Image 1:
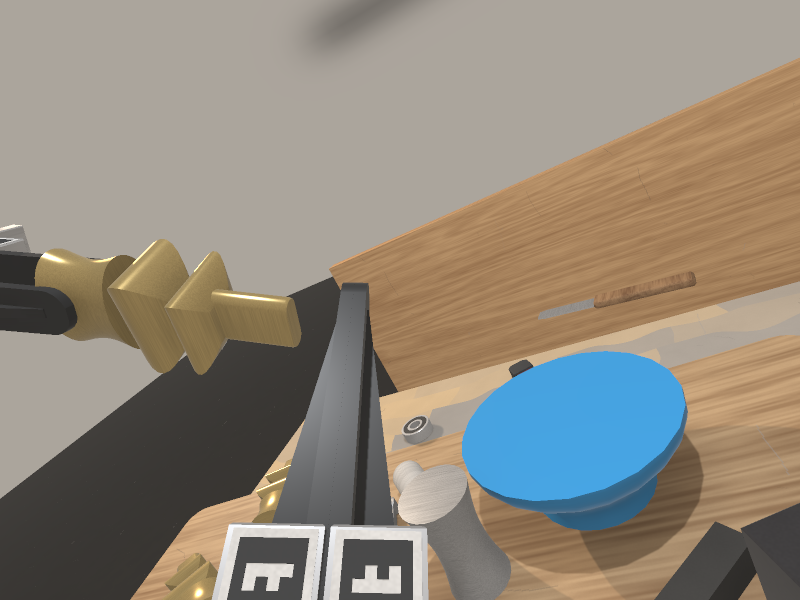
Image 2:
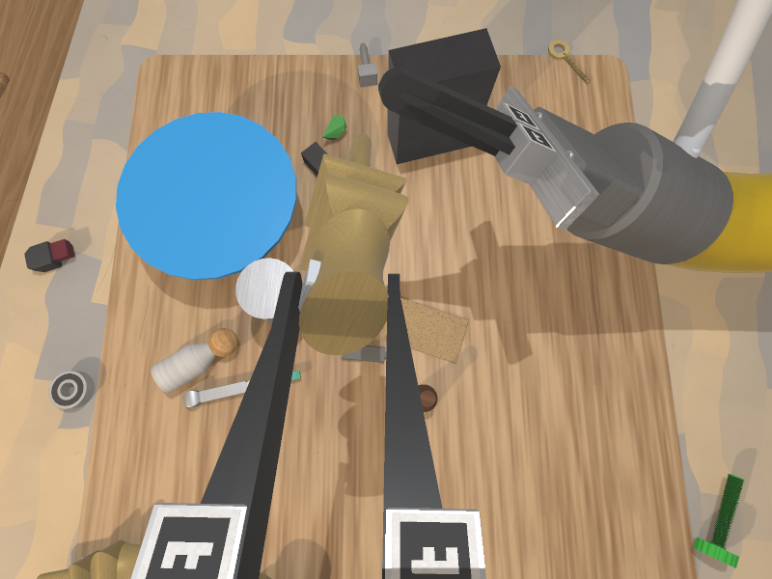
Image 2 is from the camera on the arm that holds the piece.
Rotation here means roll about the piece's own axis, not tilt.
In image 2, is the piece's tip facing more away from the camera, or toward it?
away
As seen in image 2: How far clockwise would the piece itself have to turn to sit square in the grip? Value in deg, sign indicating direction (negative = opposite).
-18.5
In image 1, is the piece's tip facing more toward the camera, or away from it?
toward
